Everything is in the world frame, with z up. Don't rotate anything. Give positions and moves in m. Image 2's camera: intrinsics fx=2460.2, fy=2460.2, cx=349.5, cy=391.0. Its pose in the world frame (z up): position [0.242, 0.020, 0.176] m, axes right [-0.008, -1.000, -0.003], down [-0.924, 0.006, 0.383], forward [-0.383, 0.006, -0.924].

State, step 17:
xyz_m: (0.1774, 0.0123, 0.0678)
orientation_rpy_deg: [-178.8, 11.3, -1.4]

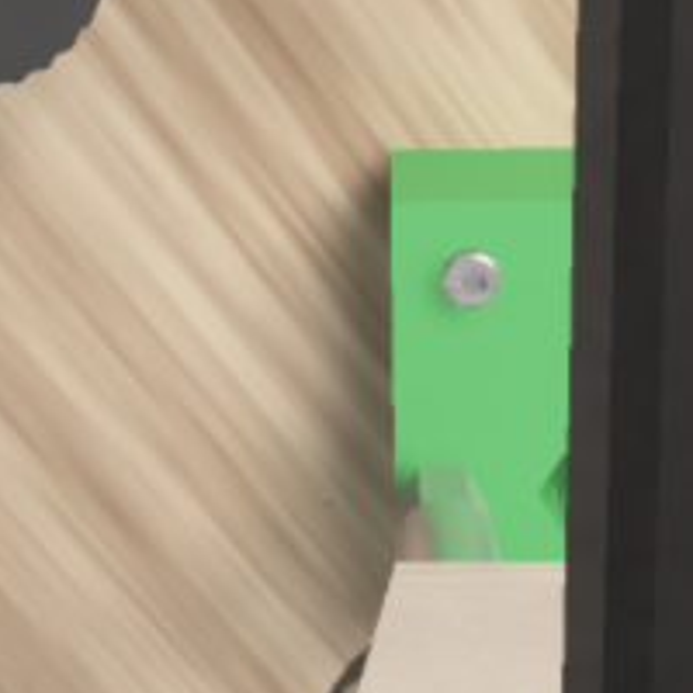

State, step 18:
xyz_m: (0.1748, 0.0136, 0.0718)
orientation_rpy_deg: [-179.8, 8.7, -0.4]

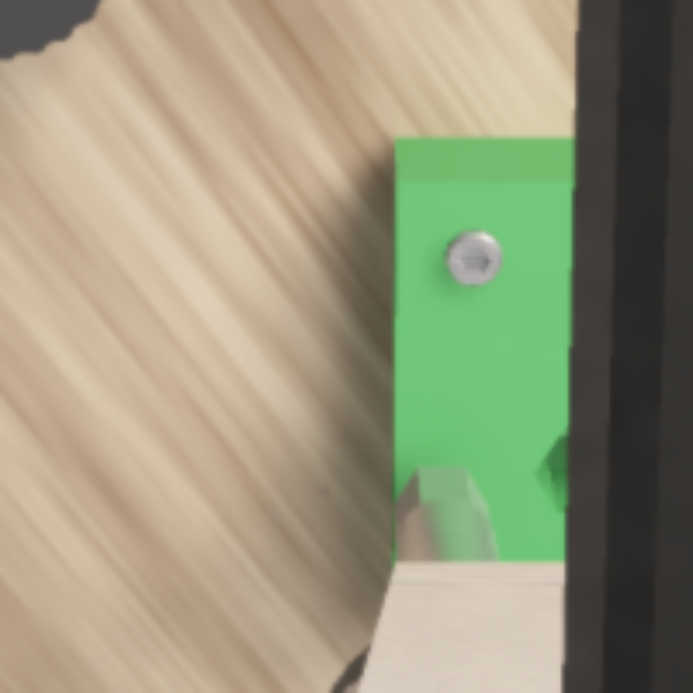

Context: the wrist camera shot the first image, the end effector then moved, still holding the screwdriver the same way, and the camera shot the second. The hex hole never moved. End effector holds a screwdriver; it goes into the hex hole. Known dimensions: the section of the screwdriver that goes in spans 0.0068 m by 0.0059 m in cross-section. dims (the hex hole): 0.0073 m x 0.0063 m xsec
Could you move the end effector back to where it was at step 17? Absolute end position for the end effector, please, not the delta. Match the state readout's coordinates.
(0.1774, 0.0123, 0.0678)
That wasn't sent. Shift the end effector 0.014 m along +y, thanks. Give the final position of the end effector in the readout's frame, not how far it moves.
(0.1748, 0.0276, 0.0718)
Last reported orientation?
[-179.8, 8.7, -0.4]
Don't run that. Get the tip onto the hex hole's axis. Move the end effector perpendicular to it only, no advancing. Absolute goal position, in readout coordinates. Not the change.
(0.1752, 0.0029, 0.0718)
